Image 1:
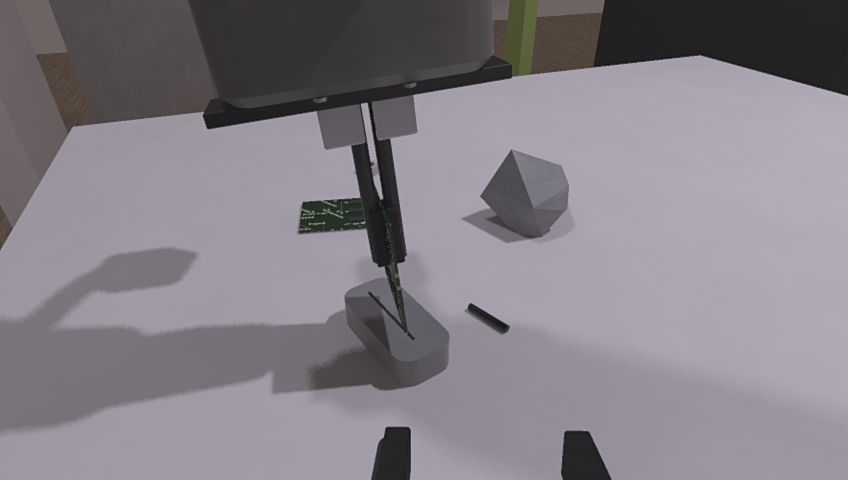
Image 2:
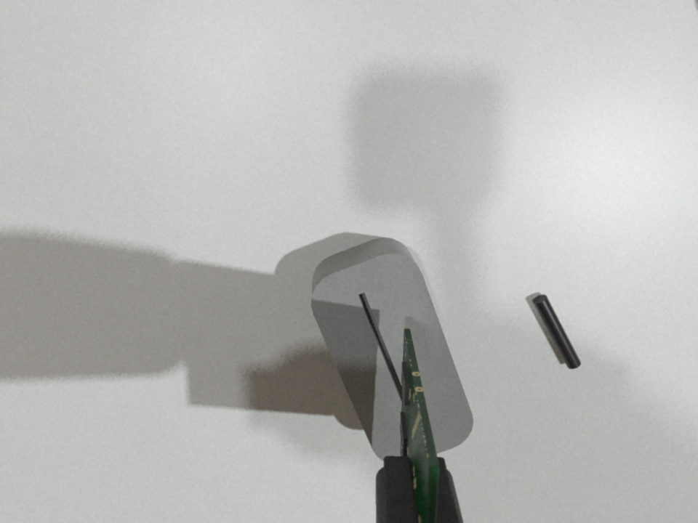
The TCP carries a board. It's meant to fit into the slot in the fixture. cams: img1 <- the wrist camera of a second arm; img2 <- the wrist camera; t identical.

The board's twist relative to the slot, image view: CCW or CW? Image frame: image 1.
CW
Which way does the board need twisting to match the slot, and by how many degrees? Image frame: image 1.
Counterclockwise, 21.0°
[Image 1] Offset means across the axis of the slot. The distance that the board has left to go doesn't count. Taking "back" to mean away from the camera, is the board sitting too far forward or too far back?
too far forward
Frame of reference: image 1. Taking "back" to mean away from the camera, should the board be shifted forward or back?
back
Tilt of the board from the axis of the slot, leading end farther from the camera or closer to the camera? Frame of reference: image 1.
closer
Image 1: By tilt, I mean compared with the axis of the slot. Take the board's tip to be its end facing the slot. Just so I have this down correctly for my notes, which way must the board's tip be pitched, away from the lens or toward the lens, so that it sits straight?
Away
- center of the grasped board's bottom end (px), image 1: (397, 305)
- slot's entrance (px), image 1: (389, 314)
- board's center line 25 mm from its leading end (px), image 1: (390, 265)
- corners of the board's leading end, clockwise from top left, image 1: (388, 281), (390, 280), (408, 333), (404, 334)
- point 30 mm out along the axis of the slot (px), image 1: (387, 269)
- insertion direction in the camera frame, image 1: [0.00, 0.84, 0.54]
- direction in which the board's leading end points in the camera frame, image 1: [0.10, 0.85, 0.51]
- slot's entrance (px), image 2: (389, 362)
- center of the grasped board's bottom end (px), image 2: (404, 406)
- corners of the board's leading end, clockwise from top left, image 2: (403, 328), (409, 328), (405, 478), (399, 478)
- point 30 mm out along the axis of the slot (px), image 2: (404, 422)
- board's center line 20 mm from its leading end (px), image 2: (410, 449)
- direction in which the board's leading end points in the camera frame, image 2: [0.04, -0.24, 0.97]
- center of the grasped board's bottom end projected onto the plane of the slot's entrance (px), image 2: (398, 384)
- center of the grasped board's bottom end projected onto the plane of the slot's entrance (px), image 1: (398, 322)
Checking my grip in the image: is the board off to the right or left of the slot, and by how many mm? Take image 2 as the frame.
Right, 1.0 mm
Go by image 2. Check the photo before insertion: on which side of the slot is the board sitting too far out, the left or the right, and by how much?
The right, 1.0 mm
